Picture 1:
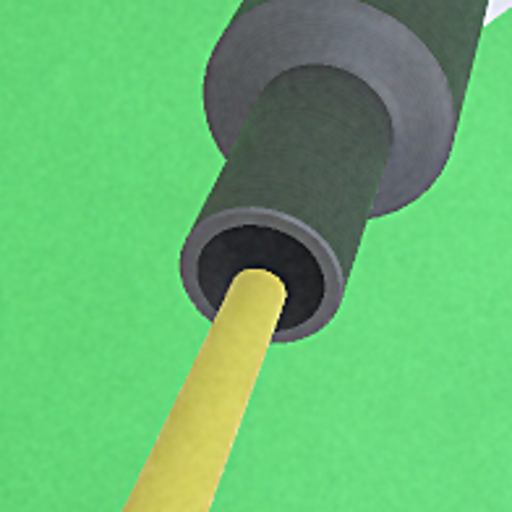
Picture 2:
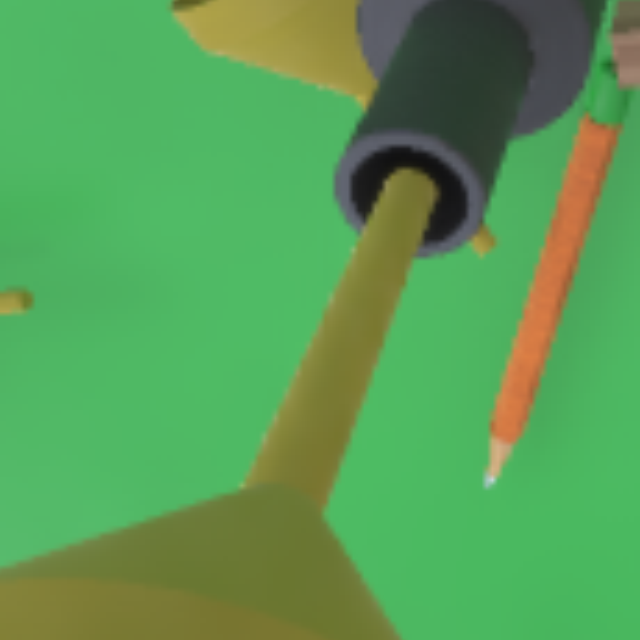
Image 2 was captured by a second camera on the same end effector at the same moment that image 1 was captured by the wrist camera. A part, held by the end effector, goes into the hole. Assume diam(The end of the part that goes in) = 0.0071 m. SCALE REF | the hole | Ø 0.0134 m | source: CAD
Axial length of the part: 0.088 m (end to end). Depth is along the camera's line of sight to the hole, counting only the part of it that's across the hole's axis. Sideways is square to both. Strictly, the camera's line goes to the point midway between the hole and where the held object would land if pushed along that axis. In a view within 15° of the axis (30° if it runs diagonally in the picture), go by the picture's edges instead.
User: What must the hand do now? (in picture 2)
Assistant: It's lined up and straight, so slide it straight in.
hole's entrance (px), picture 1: [261, 279]
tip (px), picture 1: [258, 291]
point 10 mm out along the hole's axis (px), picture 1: [239, 332]
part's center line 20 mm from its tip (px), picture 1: [211, 404]
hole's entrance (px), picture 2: [409, 197]
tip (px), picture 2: [410, 190]
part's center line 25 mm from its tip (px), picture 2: [354, 327]
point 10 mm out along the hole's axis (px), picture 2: [388, 247]
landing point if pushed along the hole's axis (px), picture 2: [411, 188]
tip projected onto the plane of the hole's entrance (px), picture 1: [259, 289]
